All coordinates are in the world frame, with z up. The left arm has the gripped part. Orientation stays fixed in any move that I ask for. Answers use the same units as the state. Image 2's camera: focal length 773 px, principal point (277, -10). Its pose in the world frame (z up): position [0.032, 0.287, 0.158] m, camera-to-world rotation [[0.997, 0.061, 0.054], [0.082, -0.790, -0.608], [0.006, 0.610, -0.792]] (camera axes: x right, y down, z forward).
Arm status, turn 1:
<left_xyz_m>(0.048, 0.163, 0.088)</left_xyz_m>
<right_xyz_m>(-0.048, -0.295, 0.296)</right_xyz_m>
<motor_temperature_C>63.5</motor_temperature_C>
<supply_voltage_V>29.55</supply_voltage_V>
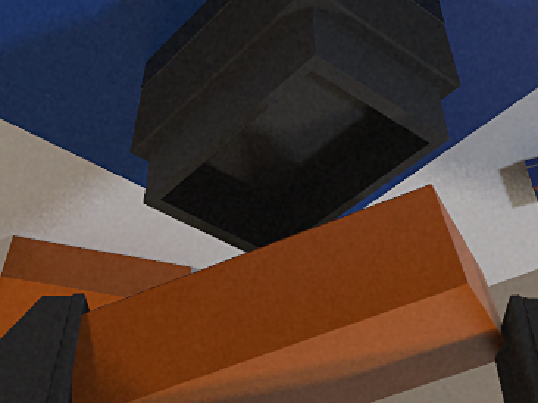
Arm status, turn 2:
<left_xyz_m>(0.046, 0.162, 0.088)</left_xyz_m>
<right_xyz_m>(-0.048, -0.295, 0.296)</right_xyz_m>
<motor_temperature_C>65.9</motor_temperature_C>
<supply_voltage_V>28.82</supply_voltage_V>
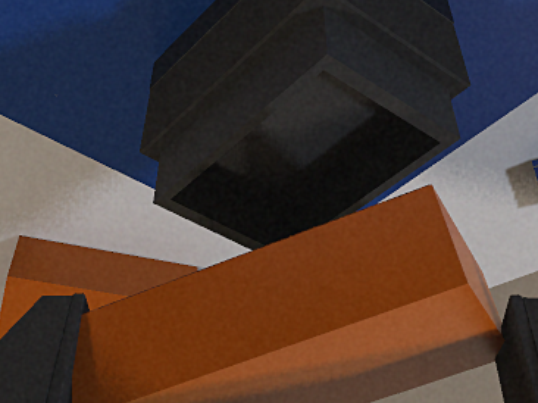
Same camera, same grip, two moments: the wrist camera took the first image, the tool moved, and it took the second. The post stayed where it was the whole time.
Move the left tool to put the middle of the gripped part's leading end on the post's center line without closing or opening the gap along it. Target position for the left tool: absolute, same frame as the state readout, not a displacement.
(0.049, 0.160, 0.088)
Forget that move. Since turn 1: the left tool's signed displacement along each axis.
(-0.002, -0.001, 0.000)
